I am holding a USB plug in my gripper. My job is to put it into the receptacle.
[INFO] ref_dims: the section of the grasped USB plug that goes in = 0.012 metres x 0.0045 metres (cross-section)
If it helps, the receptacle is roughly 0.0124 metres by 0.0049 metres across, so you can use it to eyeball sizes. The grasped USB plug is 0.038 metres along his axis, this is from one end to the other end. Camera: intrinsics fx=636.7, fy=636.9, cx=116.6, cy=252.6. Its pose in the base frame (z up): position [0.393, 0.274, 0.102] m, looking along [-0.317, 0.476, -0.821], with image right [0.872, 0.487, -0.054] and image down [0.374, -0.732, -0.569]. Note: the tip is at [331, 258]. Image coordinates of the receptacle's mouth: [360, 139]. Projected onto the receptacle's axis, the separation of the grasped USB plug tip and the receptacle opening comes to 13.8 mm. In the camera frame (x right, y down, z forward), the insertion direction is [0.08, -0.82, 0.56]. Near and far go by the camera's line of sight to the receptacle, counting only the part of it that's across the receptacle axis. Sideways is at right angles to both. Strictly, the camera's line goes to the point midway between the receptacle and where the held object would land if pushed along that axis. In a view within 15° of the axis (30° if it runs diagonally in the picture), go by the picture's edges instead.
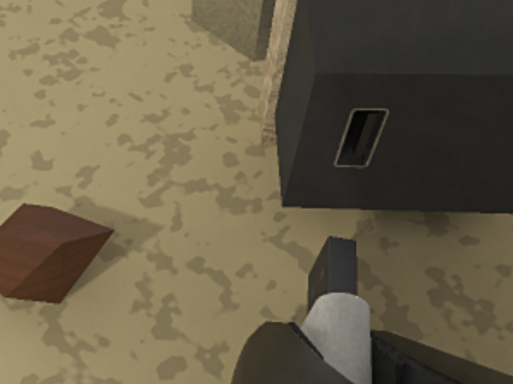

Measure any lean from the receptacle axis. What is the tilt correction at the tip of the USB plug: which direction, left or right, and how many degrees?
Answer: Left, 6°

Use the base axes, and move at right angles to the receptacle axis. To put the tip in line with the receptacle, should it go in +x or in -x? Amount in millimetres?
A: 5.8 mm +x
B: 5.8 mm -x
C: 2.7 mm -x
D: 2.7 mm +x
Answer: D

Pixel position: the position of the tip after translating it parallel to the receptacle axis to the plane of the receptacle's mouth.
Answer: [322, 194]

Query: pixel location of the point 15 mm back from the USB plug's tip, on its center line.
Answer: [330, 337]

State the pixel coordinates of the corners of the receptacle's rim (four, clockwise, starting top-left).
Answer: [354, 109], [387, 110], [365, 165], [335, 165]

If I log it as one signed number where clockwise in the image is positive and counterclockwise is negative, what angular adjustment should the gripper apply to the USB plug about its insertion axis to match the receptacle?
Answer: -4°

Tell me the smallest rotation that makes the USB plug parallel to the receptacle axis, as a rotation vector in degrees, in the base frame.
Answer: [0, 0, 6]

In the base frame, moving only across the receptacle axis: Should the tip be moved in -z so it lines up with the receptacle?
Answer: No

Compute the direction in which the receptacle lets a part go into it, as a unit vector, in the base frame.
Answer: [-0.42, 0.91, 0.00]

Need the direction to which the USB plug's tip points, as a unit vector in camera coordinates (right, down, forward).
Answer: [0.19, -0.81, 0.55]

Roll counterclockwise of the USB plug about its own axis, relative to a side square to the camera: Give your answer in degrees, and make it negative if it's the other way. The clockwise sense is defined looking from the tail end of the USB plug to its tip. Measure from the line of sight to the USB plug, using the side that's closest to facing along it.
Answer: -16

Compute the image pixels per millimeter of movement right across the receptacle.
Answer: 6.7

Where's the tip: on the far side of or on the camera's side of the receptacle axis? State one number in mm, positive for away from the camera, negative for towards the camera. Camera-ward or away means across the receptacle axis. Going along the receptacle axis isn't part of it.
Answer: 12.1

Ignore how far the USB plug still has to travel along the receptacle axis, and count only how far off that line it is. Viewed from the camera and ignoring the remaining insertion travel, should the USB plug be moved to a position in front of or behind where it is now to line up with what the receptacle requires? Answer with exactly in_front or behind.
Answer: in_front

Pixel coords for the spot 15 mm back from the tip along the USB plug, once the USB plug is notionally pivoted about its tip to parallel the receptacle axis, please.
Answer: [341, 339]

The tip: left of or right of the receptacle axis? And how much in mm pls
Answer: Left, 7.2 mm

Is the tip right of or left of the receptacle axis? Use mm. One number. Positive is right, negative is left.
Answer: -7.2
